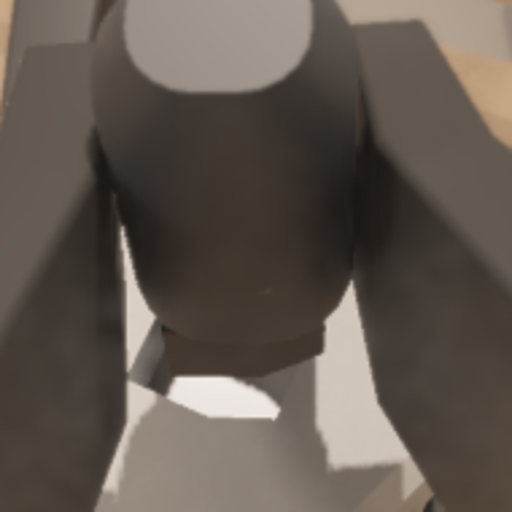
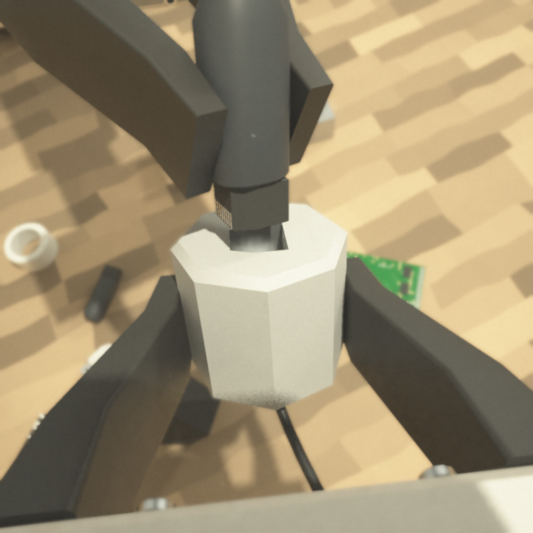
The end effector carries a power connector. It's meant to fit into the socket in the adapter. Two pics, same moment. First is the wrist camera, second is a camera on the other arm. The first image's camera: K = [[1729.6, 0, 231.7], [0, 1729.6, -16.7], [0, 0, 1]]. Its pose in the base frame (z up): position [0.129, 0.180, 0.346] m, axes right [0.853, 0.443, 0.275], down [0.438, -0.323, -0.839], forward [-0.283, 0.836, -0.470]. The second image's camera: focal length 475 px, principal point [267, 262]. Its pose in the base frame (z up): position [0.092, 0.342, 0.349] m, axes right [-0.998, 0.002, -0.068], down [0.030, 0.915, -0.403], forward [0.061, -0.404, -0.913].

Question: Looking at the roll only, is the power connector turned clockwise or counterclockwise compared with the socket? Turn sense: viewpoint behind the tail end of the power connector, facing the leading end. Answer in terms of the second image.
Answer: Counterclockwise
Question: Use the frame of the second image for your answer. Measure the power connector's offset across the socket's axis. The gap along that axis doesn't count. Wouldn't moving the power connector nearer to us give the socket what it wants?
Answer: No
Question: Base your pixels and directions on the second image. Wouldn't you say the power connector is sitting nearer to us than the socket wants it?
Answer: Yes
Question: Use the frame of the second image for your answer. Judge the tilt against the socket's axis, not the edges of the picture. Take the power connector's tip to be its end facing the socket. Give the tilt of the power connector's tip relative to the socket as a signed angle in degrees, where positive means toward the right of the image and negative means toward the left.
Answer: -2°
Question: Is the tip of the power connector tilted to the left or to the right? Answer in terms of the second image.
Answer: The tip is tilted to the left.
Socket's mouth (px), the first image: [228, 337]
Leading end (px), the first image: [249, 300]
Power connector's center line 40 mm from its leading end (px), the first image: [222, 56]
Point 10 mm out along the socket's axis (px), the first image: [225, 294]
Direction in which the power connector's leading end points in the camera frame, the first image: [0.05, 0.53, 0.84]
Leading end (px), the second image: [249, 216]
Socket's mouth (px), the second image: [257, 237]
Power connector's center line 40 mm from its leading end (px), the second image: [240, 10]
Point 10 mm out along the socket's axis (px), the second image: [254, 197]
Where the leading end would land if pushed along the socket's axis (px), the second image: [251, 241]
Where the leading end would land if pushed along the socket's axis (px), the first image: [250, 326]
